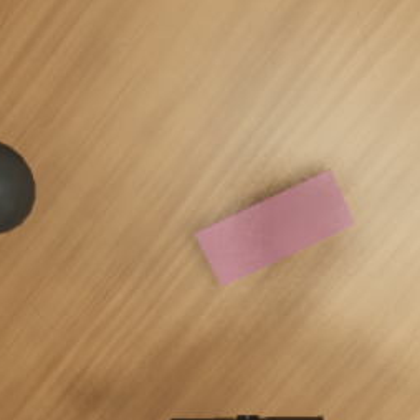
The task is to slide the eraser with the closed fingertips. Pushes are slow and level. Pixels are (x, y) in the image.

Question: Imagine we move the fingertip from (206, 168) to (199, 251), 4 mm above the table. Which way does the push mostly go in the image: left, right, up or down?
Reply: down

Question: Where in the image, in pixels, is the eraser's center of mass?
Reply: (275, 227)

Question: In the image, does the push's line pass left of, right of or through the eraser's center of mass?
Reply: Left of it

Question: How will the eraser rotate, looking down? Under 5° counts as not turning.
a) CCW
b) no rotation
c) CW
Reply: a
